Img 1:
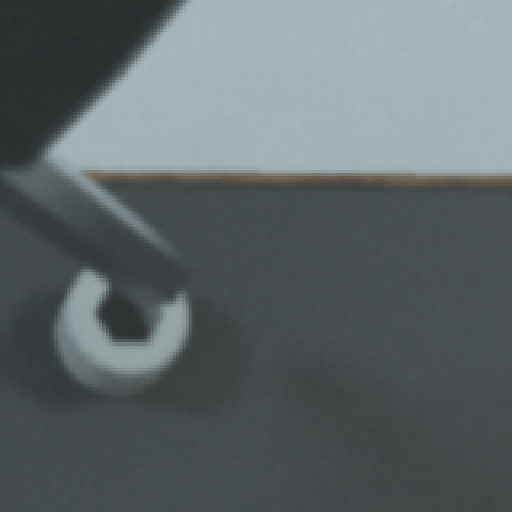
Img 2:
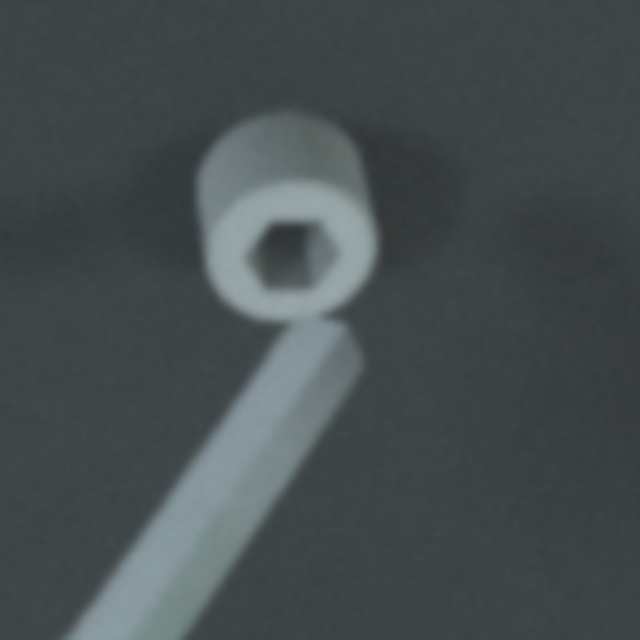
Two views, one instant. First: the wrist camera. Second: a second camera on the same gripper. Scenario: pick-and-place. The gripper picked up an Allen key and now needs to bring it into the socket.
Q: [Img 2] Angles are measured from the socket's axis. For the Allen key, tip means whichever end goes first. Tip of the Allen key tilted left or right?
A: Right

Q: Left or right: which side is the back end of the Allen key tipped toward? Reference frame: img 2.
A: Left

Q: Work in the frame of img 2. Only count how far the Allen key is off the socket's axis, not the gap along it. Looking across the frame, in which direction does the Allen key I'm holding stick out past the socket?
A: To the right.

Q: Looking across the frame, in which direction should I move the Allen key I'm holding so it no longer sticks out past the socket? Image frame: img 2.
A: To the left.

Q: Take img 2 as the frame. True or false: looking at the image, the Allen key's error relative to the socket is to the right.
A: True
